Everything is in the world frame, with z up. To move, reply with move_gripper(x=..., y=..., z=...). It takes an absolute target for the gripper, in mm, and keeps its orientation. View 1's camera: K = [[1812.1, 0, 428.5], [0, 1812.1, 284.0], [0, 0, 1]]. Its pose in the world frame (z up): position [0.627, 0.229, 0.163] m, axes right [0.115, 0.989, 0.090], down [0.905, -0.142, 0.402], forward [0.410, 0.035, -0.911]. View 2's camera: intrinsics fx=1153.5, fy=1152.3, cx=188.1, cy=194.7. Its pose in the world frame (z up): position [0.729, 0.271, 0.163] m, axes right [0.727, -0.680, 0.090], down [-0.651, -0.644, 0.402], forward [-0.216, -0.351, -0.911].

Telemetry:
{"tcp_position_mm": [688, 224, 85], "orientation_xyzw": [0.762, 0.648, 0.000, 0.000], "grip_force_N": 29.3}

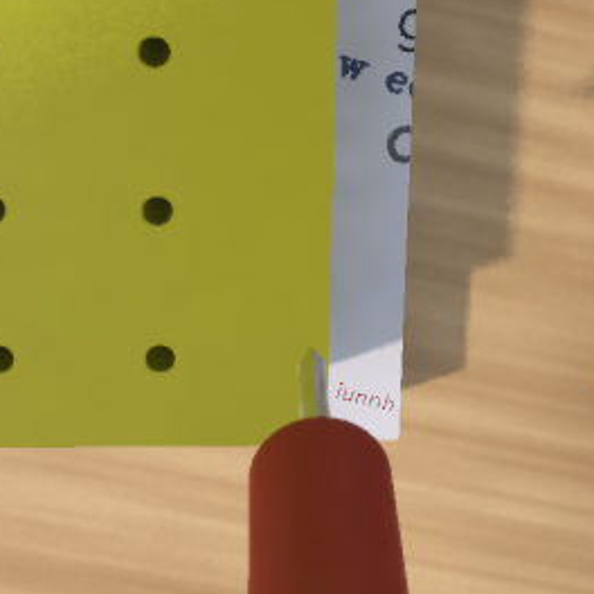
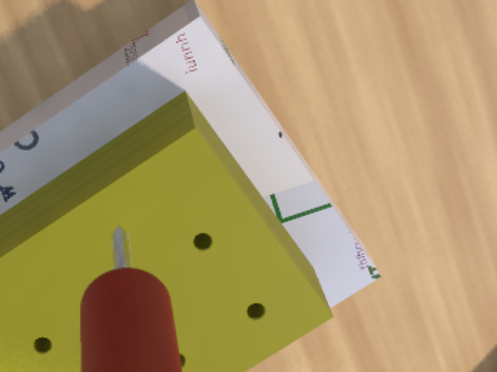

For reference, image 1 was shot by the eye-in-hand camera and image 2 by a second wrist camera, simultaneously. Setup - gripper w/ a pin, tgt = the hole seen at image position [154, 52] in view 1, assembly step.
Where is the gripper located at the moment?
[688, 224, 85]
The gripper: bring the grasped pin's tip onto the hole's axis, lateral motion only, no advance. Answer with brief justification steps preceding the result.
Now at [688, 224, 85]
Move by [-23, -9, 0]
x: 688 - 23 = 665
y: 224 - 9 = 215
z: 85 + 0 = 85
=> move_gripper(x=665, y=215, z=85)
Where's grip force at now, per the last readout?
29.3 N
